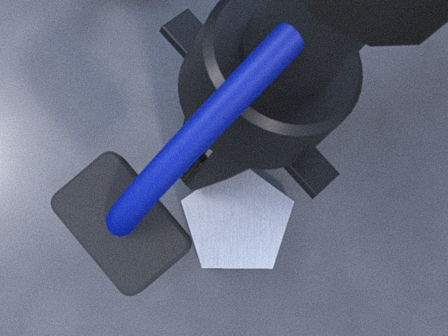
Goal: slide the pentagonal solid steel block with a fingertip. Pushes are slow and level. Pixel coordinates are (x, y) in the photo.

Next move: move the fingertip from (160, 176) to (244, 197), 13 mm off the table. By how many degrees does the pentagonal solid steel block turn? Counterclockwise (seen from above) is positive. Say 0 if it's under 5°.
-26
